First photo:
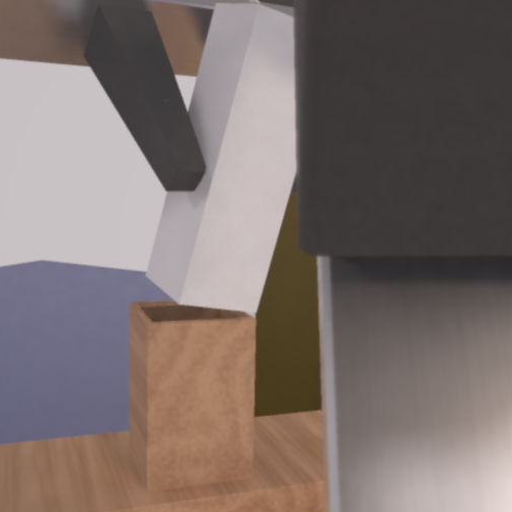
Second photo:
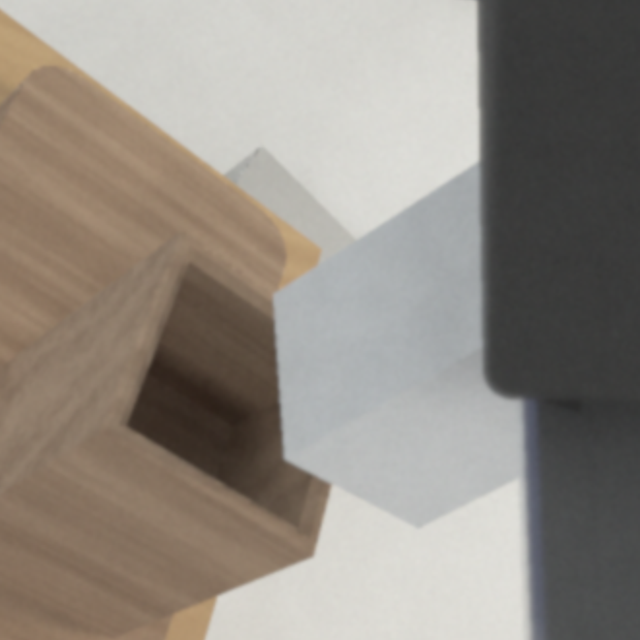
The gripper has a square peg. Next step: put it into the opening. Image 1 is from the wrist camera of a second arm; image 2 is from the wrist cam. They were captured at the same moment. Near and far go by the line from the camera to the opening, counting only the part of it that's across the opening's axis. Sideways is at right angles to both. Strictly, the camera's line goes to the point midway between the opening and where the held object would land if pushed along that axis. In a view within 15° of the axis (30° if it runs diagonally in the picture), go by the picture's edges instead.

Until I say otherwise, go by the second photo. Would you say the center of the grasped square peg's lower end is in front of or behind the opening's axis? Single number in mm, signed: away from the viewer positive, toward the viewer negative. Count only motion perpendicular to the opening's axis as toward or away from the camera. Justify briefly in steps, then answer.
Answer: The second photo: tip at [346, 412], opening at [249, 390]
The first photo: tip at [199, 293], opening at [190, 309]
Let g be the gap along the axis, d the offset away from the second photo's camera, and s the offset downward in the second photo
s ≈ 6.4 mm
In the second photo it looks 7.1 mm out along the axis: 0.67 g + 0.74 d - 0.03 s = 7.1
In the first photo it looks 3.5 mm out along the axis: 0.98 g - 0.08 d - 0.19 s = 3.5
Solving: g = 5.2 mm, d = 5.1 mm
Answer: 5.1

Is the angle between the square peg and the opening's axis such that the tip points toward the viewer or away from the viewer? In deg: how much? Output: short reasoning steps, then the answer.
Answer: If it were straight, the square peg would be seen about 46° from end-on
It's seen about 60° from end-on
Its back end leans 60 - 46 = 14° away from the viewer, so its tip points toward the viewer
Answer: Toward, 14°

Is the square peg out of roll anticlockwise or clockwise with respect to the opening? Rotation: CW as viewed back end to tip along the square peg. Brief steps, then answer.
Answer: Across its tip, its midline runs from [338, 336] to [355, 496]
Matched to the opening, that would run from [350, 346] to [341, 487]
So it's rolled about 12° anticlockwise
Answer: Anticlockwise

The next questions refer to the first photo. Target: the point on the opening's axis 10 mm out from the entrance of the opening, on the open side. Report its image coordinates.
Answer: [190, 267]

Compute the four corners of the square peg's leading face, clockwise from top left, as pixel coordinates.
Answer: [145, 275], [217, 285], [256, 312], [179, 304]

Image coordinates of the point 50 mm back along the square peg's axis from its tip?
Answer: [258, 76]

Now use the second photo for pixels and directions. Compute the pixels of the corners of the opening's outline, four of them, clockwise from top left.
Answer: [195, 257], [347, 363], [304, 526], [131, 422]

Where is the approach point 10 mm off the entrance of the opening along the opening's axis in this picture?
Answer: [312, 353]

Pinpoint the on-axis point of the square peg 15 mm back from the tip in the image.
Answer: [467, 342]

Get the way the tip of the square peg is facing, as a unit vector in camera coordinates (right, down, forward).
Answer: [-0.79, 0.45, 0.42]

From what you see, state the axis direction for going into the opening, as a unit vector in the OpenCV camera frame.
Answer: [-0.69, 0.35, 0.63]

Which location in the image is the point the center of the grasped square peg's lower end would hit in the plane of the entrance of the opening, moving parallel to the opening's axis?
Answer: [313, 429]

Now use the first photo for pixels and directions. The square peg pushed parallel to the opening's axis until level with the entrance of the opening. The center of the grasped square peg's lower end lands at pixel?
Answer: [199, 316]

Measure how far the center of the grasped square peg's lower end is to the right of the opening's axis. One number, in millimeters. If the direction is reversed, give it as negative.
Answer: 2.2

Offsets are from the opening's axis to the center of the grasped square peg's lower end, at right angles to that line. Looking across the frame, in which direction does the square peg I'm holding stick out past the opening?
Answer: To the right.
